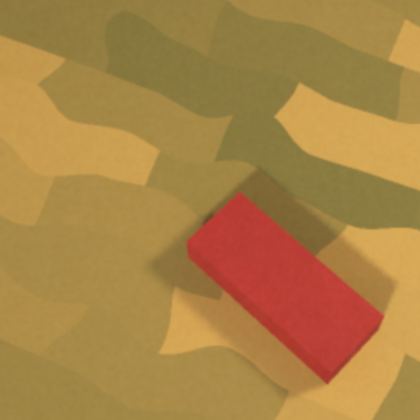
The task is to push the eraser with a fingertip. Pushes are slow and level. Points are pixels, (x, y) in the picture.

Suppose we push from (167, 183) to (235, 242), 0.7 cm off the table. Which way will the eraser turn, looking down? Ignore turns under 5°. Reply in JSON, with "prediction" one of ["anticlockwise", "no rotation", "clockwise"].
{"prediction": "no rotation"}
